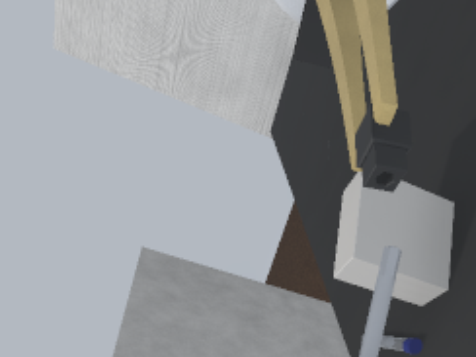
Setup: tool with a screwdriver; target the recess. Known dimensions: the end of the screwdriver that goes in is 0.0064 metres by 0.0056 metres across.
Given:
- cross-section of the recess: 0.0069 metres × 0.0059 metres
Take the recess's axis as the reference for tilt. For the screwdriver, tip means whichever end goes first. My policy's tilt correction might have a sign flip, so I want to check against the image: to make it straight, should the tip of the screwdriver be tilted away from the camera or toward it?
The tip should be tilted away from the camera.
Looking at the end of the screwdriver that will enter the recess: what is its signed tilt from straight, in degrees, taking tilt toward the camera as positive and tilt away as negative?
14.2°
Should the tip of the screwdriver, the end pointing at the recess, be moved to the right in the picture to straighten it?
No
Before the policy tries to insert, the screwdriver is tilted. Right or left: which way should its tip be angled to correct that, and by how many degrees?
Left, 16.9 degrees
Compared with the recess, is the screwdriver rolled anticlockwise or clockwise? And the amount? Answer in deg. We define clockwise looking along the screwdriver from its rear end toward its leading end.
Can't tell exactly from this view: somewhere between 14.0° clockwise and 22.0° anticlockwise. I'd look again from closer, or from another side.
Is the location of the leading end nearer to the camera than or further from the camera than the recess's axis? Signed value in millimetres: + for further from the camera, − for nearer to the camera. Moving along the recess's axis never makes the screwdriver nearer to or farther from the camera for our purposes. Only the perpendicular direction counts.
-0.8
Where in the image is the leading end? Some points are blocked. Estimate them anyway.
(393, 248)
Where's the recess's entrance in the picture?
(385, 179)
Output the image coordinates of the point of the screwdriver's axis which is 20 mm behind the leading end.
(379, 306)
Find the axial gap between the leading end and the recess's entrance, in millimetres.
27.9
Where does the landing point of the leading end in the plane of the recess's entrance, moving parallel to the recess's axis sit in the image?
(388, 177)
